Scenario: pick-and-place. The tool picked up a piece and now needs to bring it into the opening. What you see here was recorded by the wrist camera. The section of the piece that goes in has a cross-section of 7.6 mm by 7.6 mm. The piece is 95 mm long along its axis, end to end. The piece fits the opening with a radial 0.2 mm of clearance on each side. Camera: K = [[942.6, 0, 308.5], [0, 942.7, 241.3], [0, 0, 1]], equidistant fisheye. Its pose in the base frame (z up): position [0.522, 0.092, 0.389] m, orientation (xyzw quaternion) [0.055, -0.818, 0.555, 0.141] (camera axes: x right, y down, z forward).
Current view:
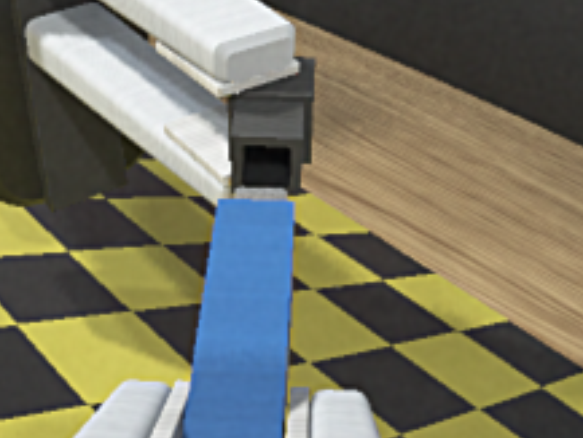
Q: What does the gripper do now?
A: It's lined up and straight, so guide it straight in.
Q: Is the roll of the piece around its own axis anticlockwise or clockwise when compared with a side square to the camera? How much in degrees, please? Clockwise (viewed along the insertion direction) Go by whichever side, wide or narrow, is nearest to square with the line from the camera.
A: 5° anticlockwise
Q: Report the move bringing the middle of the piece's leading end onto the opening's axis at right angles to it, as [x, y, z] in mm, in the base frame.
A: [0.0, 0.0, 0.1]
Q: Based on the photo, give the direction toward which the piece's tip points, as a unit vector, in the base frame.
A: [0.01, -0.95, 0.31]
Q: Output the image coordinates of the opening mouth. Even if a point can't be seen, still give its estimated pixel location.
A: (265, 166)
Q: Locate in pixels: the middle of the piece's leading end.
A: (261, 207)
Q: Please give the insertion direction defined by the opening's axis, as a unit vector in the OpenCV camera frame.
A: [0.03, -0.64, 0.77]
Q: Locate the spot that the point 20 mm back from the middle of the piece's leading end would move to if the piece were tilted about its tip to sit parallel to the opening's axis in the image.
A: (251, 300)
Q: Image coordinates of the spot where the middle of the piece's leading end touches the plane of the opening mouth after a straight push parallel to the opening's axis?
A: (265, 167)
